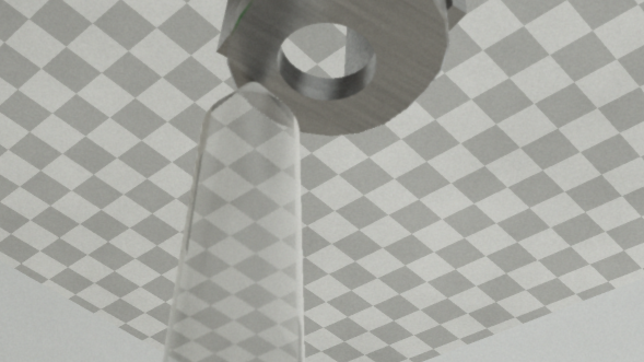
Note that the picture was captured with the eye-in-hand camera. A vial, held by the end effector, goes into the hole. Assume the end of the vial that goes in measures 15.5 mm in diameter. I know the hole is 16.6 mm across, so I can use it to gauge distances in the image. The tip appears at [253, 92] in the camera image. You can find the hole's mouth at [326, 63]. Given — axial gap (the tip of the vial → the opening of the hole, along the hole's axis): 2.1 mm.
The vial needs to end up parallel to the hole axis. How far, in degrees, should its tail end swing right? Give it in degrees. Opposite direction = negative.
-3
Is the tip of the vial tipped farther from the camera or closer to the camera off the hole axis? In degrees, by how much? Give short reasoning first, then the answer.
If it were straight, the vial would be seen about 42° from end-on
It's seen about 29° from end-on
Its tail end leans 42 - 29 = 13° closer to the camera, so its tip points farther from the camera
=> 13 degrees farther
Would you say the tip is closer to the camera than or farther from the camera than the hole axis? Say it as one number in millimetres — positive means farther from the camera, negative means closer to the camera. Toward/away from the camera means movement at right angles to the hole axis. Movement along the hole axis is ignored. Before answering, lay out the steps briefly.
Tip at [253, 92], hole at [326, 63]
Gap along the axis ≈ 2.1 mm
Pushed straight in, it lands at [254, 84]
Its miss has a component of 29.5 px farther from the camera
Scale that way ≈ 4.52 px/mm
Offset = 29.5 / 4.52 = 6.5 mm
=> 6.5
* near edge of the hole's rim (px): [333, 23]
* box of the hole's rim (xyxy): [277, 23, 376, 100]
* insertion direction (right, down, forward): [0.08, -0.72, 0.69]
